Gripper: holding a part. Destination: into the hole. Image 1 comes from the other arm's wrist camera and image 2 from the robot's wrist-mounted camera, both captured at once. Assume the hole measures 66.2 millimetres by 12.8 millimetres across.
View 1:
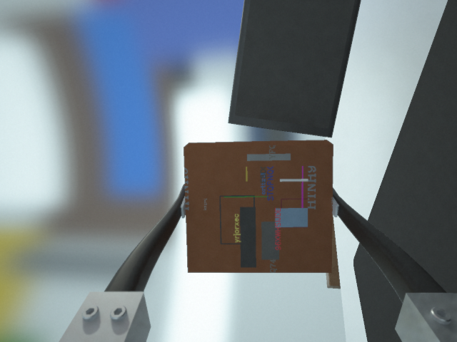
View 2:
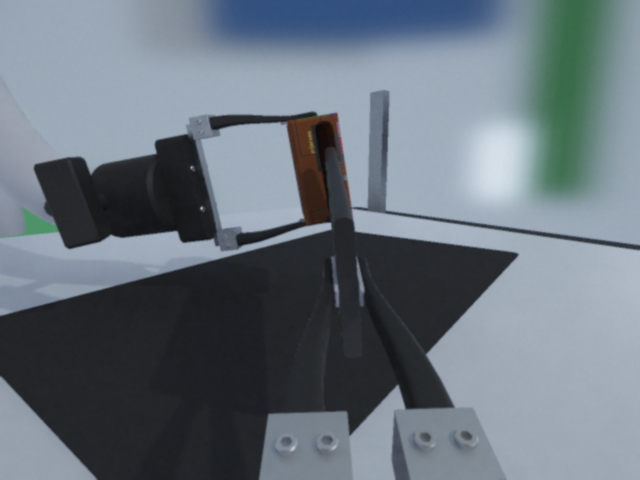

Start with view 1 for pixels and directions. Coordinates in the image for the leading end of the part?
[278, 130]
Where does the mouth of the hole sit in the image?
[253, 142]
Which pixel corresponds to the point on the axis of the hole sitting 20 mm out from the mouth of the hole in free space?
[253, 108]
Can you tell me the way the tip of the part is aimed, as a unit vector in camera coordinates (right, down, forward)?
[-0.13, 0.97, 0.20]
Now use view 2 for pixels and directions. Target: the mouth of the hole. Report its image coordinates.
[330, 168]
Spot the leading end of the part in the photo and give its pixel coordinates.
[333, 190]
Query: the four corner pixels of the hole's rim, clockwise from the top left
[313, 122], [331, 119], [345, 211], [329, 214]
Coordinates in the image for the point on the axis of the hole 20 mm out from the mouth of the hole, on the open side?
[334, 170]
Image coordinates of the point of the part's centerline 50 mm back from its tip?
[336, 213]
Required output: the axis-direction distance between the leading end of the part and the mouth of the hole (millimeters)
6.6 mm
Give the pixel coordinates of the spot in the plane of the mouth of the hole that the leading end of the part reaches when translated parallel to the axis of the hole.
[332, 189]
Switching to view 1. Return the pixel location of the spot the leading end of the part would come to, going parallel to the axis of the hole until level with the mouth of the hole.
[278, 141]
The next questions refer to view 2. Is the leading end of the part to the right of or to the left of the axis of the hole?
right
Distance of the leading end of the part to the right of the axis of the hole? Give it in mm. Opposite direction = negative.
1.4
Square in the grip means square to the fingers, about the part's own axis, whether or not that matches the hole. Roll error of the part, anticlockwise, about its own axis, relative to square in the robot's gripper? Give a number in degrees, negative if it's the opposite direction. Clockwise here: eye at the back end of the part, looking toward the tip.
3
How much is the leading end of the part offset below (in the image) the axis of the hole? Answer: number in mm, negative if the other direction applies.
14.8
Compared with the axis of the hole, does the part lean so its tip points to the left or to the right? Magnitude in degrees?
right, 5°
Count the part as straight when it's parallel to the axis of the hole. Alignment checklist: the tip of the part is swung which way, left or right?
right
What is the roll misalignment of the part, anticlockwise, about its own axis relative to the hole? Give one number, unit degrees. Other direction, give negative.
-4
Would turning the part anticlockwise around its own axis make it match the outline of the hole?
yes
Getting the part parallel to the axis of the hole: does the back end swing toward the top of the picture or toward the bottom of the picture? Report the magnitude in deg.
up, 10°
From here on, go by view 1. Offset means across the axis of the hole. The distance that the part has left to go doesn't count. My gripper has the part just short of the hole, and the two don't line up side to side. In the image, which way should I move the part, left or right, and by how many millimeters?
Left, 14.9 mm
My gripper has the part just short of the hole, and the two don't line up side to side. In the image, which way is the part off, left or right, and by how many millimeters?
Right, 14.9 mm
